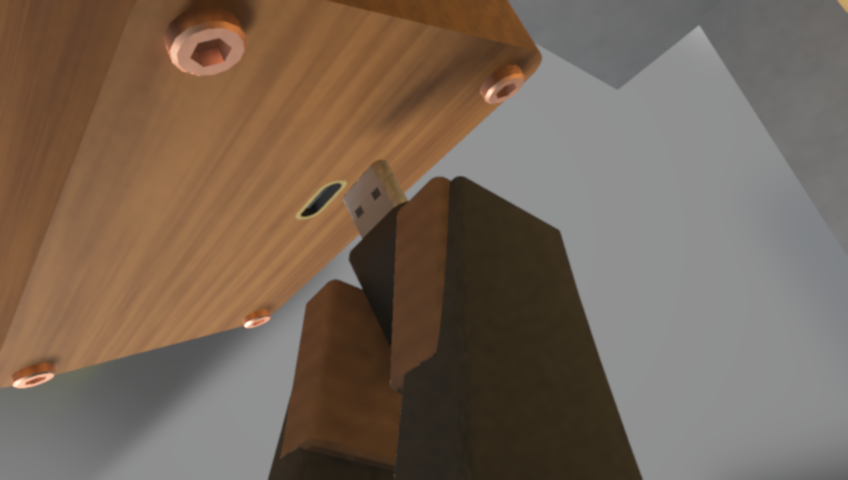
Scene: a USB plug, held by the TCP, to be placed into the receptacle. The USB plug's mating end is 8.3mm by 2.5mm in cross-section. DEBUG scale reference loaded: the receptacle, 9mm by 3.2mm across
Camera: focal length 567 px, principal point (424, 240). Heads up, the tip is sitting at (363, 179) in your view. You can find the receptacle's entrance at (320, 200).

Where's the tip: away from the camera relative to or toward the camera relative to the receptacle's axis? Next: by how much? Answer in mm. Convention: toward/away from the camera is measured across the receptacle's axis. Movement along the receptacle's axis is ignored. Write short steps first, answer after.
Tip at (363, 179), receptacle at (320, 200)
Gap along the axis ≈ 4.9 mm
Pushed straight in, it lands at (347, 145)
Its miss has a component of 38.4 px toward the camera
Scale that way ≈ 3.17 px/mm
Offset = 38.4 / 3.17 = 12.1 mm
=> 12.1 mm toward
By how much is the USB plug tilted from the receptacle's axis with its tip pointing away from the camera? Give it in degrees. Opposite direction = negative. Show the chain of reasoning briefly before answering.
Tip at (363, 179)
10 mm back along its center line: (400, 250)
If it were straight, that would be at (399, 252)
The difference has a component of 1.2 px toward the camera
At about 2.23 px/mm, that's 1.2 / 2.23 = 0.5 mm
Its back end leans asin(0.5 / 10) = 3° that way, so its tip points away from the camera
=> 3
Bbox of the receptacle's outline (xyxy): [300, 182, 341, 216]
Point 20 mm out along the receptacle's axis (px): (380, 328)
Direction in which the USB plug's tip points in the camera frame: [-0.45, -0.84, 0.30]
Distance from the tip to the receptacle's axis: 13.6 mm
